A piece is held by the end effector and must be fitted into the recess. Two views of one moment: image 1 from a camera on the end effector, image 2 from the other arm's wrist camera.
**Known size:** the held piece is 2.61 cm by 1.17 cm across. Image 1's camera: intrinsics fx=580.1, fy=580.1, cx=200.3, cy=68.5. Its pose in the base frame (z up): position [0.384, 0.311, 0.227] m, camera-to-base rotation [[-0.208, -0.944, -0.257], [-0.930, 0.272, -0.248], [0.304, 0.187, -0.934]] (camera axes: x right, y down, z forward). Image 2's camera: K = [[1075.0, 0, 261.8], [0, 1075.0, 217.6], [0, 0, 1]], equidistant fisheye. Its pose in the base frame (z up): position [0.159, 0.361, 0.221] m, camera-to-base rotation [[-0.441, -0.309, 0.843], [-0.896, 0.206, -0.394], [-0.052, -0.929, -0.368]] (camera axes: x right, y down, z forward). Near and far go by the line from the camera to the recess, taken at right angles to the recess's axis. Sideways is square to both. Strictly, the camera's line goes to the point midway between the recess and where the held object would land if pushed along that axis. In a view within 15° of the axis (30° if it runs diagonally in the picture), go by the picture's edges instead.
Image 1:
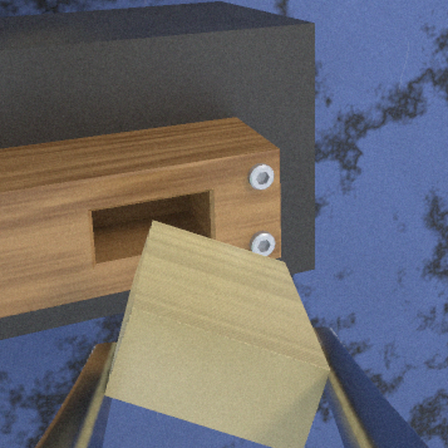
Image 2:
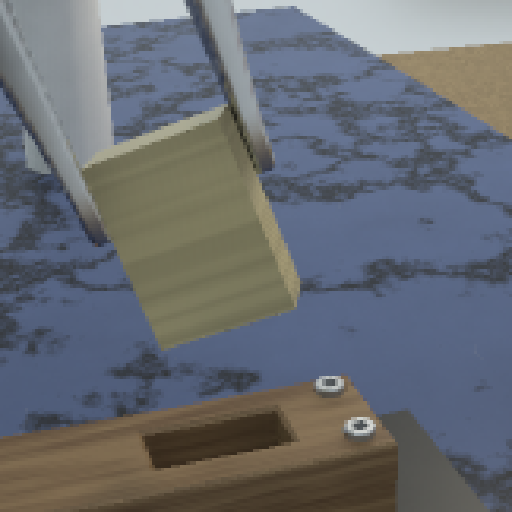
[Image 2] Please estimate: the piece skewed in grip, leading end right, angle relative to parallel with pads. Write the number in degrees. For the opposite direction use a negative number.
0

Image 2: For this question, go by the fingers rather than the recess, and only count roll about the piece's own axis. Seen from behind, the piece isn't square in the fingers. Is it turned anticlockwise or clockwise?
clockwise

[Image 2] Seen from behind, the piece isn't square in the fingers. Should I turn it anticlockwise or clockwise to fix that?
anticlockwise

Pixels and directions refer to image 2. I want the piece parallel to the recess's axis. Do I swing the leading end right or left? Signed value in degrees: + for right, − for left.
-18

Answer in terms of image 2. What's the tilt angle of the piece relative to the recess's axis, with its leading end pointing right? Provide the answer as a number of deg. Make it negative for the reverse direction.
18

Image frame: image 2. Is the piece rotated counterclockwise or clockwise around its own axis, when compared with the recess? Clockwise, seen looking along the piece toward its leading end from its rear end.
Clockwise

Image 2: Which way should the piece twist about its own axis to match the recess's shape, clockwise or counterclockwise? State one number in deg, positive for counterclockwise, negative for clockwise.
22

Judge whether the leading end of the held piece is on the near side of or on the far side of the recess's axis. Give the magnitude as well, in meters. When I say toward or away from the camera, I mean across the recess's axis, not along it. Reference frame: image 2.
0.0029 m to the far side

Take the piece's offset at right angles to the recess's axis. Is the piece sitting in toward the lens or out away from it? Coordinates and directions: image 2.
out

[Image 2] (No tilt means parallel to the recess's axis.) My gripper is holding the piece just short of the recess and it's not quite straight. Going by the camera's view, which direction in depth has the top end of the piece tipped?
Away from the camera

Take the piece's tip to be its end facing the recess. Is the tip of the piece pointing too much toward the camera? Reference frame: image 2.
Yes
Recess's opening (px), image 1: (154, 228)
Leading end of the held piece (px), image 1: (209, 270)
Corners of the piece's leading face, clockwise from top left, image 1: (152, 220), (284, 262), (265, 320), (133, 278)
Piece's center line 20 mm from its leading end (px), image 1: (212, 321)
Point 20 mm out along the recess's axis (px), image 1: (178, 274)
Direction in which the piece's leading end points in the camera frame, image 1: [-0.01, -0.04, 1.00]
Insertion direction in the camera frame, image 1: [-0.30, -0.19, 0.93]
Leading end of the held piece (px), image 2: (232, 317)
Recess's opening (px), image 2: (217, 436)
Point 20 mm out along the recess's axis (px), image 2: (209, 344)
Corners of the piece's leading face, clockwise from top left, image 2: (173, 324), (301, 283), (295, 309), (161, 350)
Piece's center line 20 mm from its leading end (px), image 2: (190, 219)
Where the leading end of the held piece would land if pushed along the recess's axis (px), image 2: (240, 426)
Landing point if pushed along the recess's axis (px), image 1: (175, 216)
